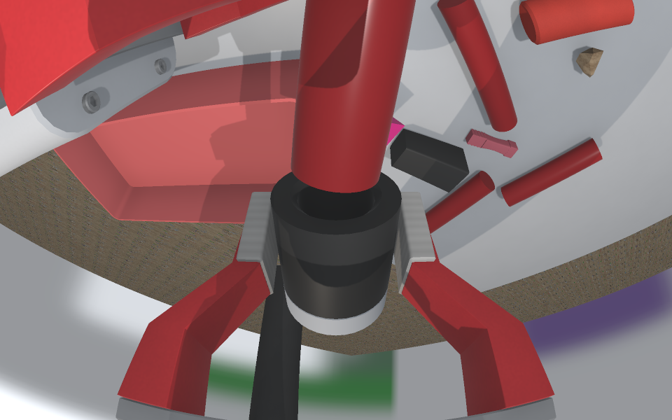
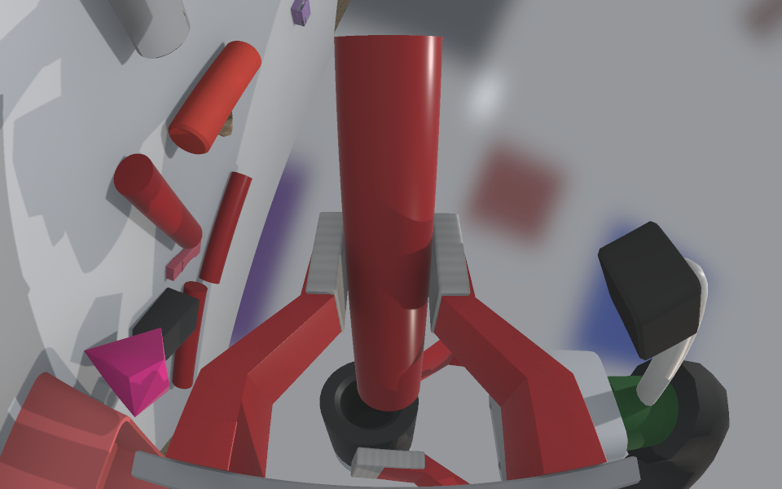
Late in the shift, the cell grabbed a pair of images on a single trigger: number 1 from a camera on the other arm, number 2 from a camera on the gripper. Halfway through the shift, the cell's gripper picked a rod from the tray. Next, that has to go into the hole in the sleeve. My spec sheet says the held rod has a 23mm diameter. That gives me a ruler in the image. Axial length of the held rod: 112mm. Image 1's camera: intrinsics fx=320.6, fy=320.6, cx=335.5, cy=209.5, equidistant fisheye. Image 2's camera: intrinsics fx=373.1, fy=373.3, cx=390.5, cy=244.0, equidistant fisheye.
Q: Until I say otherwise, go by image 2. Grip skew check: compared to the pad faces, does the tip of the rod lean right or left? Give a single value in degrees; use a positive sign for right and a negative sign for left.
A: +1

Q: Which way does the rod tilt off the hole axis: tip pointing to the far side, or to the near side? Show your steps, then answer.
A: If it were straight, the rod would be seen about 29° from end-on
It's seen about 37° from end-on
Its tail end leans 37 - 29 = 8° to the far side, so its tip points to the near side
Answer: Near side

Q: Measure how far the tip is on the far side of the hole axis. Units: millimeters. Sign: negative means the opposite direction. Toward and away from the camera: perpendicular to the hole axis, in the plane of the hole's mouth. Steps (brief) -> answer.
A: Image 2: tip at (388, 385), hole at (368, 399)
Image 1: tip at (335, 168), hole at (335, 192)
Let g be the gap along the axis, d the offset away from image 2's camera, and s the offset to the right in image 2
s ≈ 7.6 mm
In image 2 it looks 4.7 mm out along the axis: 0.46 g + 0.89 d - 0.05 s = 4.7
In image 1 it looks 6.0 mm out along the axis: 0.84 g + 0.02 d - 0.54 s = 6.0
Solving: g = 12.0 mm, d = -0.5 mm
Answer: -0.5
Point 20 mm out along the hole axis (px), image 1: (335, 129)
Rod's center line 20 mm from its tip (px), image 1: (346, 93)
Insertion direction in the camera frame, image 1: [0.00, 0.81, 0.59]
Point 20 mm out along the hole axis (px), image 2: (367, 373)
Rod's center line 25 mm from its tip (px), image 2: (388, 339)
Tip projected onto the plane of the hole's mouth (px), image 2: (388, 400)
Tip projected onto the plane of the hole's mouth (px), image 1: (335, 207)
